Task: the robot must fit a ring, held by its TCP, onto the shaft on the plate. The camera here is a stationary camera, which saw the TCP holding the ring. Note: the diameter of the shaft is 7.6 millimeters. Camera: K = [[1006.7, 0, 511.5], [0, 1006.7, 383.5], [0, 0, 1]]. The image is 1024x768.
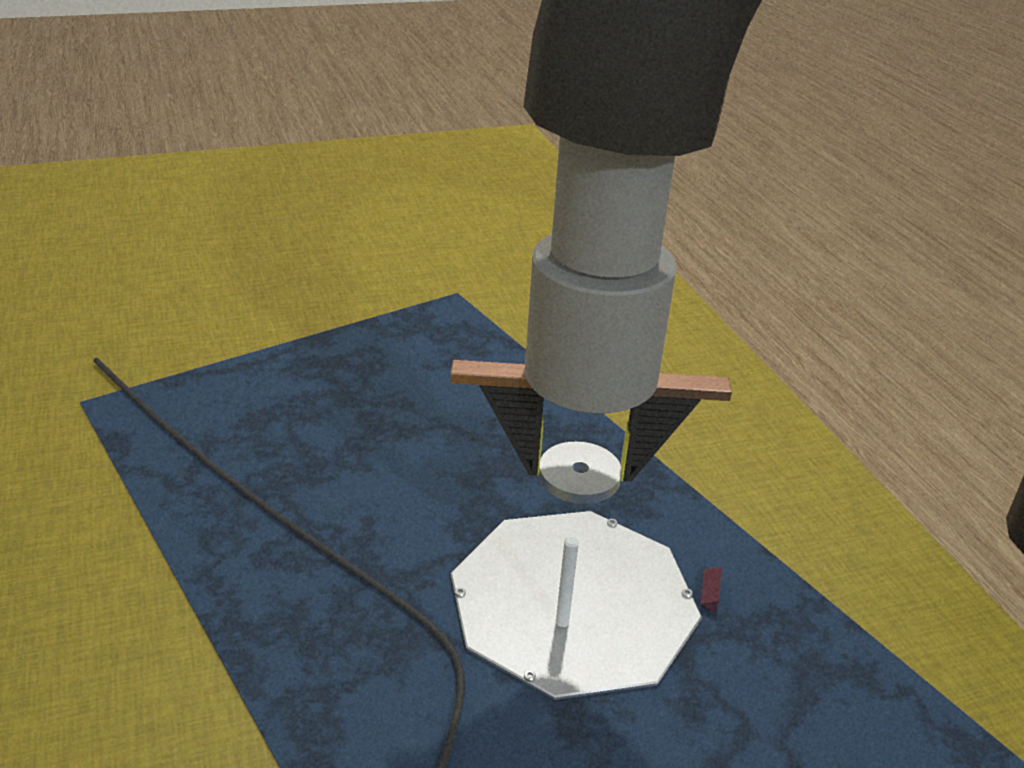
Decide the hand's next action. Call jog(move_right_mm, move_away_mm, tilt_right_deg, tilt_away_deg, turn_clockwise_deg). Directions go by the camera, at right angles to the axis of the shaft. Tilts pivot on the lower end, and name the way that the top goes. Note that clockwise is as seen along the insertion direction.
jog(-0.3, -0.3, 0, 0, 0)
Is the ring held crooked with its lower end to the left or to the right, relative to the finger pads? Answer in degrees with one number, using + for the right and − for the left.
-0.4
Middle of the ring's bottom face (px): [579, 476]
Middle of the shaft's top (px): [571, 540]
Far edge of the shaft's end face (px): [572, 536]
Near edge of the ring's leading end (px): [576, 503]
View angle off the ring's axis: 50.1°
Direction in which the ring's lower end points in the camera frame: [-0.06, 0.82, 0.57]
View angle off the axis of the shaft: 46.5°
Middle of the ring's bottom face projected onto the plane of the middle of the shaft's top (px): [572, 540]
